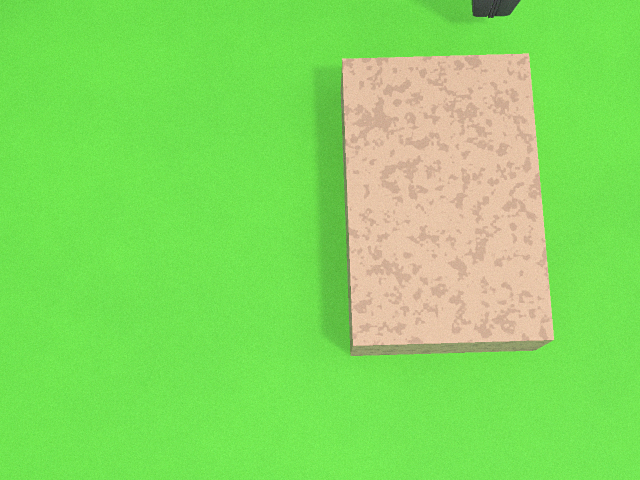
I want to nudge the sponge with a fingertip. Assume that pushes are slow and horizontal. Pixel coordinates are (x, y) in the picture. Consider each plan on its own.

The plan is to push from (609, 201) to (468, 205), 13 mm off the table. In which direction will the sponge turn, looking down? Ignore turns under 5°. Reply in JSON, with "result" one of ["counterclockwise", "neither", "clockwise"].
{"result": "neither"}

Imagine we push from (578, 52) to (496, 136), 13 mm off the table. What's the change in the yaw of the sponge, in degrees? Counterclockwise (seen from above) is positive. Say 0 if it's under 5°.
14

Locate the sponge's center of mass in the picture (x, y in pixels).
(439, 205)

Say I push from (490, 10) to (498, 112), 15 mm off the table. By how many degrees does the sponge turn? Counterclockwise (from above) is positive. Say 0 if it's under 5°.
-6

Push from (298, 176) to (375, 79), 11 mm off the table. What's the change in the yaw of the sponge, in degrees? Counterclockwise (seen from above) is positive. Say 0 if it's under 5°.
-17

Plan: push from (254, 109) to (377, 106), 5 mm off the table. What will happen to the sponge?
It slides, and turns clockwise by about 15° (seen from above).

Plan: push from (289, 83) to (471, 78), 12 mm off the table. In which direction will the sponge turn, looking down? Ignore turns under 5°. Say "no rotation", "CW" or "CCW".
CW
